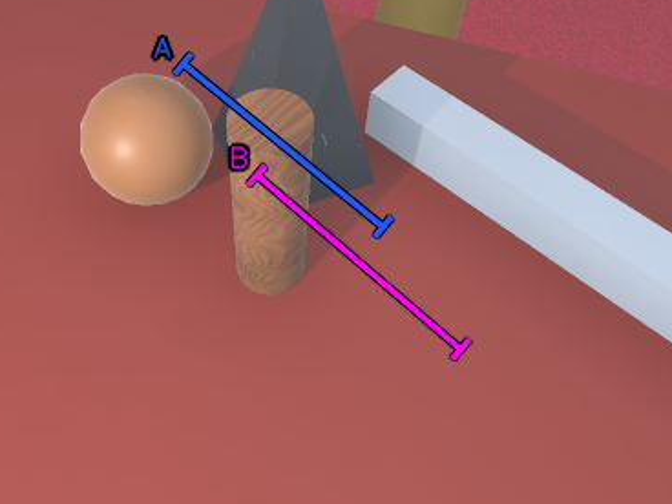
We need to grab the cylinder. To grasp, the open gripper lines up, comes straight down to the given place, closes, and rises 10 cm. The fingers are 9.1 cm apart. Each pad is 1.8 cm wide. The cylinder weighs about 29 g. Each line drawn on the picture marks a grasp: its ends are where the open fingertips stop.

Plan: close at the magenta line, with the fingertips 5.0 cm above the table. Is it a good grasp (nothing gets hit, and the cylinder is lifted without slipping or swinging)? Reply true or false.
false
